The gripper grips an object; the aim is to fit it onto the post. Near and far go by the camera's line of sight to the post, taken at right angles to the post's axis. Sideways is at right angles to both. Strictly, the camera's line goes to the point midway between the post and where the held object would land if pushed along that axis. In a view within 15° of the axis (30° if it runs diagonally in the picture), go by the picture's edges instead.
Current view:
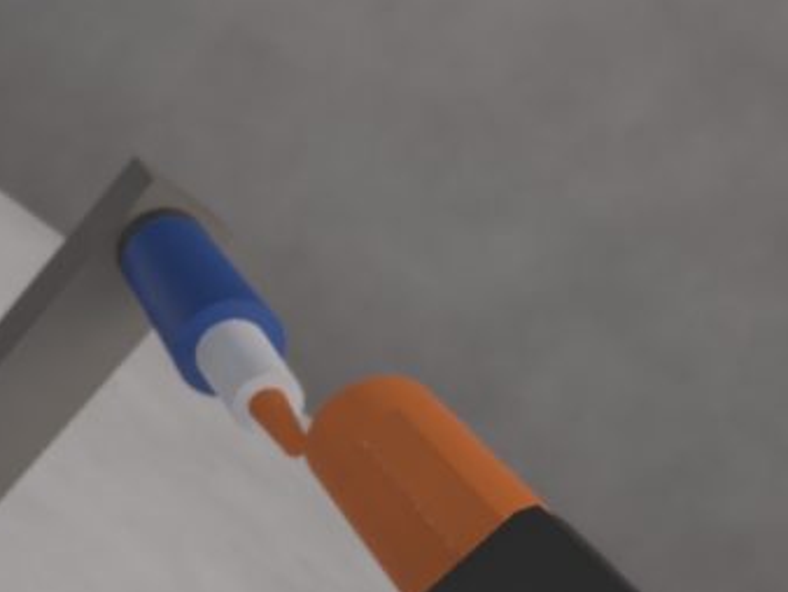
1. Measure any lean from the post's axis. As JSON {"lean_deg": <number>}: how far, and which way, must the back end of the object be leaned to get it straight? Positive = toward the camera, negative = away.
{"lean_deg": 4}
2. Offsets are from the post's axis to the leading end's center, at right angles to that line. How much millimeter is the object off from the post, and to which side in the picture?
7.4 mm to the right
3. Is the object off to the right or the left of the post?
It's off to the right.
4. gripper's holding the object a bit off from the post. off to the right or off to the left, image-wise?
to the right
